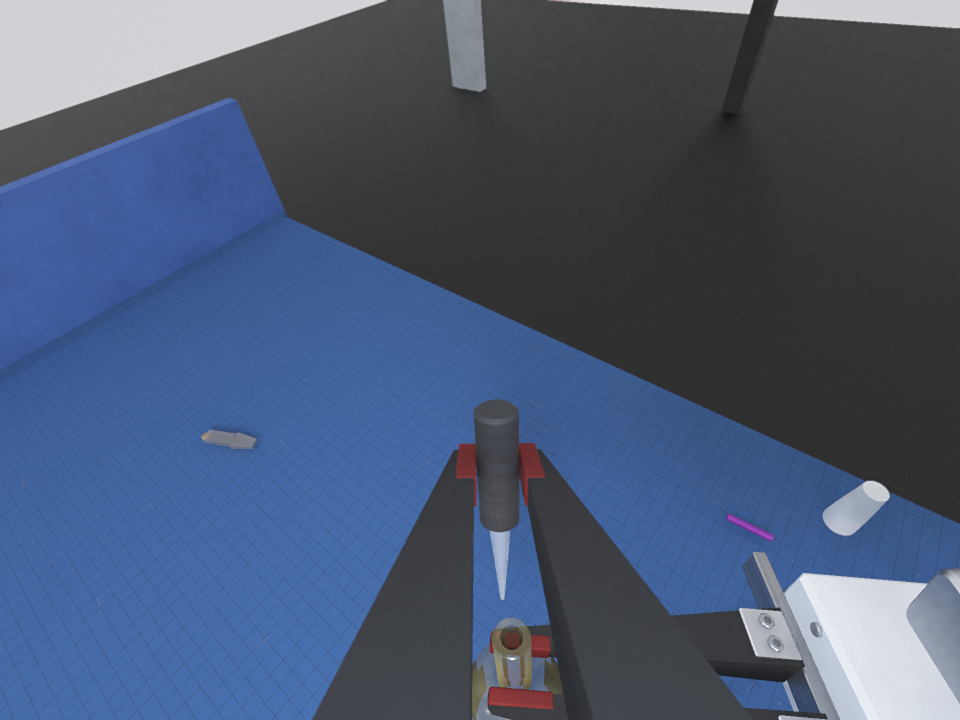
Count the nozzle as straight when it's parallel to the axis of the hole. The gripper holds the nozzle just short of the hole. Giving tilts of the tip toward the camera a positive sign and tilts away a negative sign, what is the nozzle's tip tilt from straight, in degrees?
+12°

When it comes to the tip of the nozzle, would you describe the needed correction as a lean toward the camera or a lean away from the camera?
Away

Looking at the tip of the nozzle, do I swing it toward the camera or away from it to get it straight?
Away

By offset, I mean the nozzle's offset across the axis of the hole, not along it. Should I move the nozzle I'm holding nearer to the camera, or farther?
I should move it nearer.

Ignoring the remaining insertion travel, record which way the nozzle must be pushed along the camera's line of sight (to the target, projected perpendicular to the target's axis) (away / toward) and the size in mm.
Toward, 9.8 mm

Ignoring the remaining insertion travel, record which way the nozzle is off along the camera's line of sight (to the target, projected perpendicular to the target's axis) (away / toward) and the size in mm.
Away, 9.8 mm

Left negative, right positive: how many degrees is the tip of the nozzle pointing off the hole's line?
-2°

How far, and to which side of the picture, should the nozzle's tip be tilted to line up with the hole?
2° to the right

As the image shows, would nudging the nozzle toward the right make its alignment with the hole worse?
No
